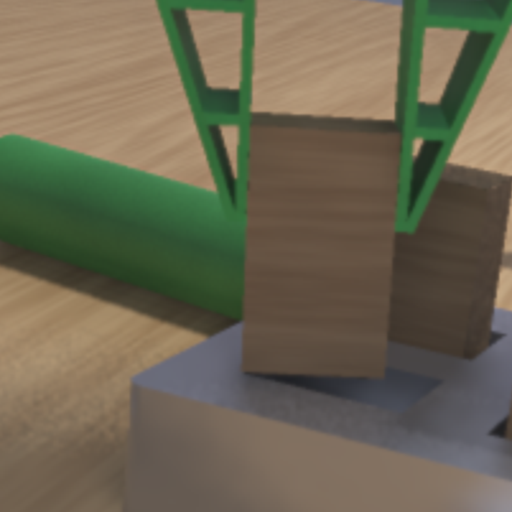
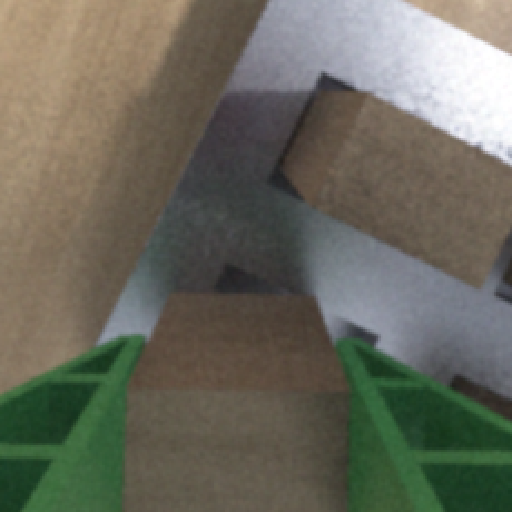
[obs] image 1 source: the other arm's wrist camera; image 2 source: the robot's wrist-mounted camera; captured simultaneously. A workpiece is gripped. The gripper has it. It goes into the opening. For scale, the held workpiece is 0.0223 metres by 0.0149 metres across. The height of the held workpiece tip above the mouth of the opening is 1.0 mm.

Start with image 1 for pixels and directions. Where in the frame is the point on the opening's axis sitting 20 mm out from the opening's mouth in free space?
[360, 254]
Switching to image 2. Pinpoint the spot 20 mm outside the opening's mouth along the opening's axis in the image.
[290, 416]
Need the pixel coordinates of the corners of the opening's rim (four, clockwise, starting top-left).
[226, 262], [380, 336], [325, 449], [169, 376]
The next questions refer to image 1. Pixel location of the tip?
[311, 362]
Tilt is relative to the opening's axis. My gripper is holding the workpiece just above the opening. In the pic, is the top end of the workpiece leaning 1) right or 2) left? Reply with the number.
2
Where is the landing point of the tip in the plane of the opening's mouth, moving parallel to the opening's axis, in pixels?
[311, 368]
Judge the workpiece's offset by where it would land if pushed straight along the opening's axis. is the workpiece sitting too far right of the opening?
no
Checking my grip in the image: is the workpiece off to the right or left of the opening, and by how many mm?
Left, 6 mm
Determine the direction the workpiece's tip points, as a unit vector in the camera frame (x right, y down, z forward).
[-0.07, 0.93, 0.36]
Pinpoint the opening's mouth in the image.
[345, 377]
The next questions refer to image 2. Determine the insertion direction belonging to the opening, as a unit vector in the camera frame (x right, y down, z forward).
[-0.07, 0.00, 1.00]
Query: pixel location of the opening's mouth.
[276, 356]
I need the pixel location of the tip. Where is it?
[242, 342]
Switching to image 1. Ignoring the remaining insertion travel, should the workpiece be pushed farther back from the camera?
No.
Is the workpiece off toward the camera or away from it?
away
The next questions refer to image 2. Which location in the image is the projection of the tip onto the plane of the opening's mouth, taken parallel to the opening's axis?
[241, 340]
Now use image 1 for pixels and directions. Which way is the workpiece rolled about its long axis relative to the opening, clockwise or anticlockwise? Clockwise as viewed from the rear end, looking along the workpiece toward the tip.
Anticlockwise
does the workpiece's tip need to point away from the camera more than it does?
yes
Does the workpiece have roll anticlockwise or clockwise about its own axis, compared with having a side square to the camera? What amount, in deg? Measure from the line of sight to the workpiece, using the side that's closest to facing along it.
Anticlockwise, 2 degrees
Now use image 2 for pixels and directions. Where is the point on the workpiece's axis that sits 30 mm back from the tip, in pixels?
[238, 430]
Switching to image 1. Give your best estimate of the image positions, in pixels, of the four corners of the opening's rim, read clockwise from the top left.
[242, 373], [293, 344], [445, 380], [402, 413]
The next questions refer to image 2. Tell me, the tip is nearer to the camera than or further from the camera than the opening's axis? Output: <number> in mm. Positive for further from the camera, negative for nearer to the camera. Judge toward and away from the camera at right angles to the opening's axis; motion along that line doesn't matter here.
-4
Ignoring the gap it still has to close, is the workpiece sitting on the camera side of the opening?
Yes
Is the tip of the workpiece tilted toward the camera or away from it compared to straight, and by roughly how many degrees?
Away from the camera, 3°
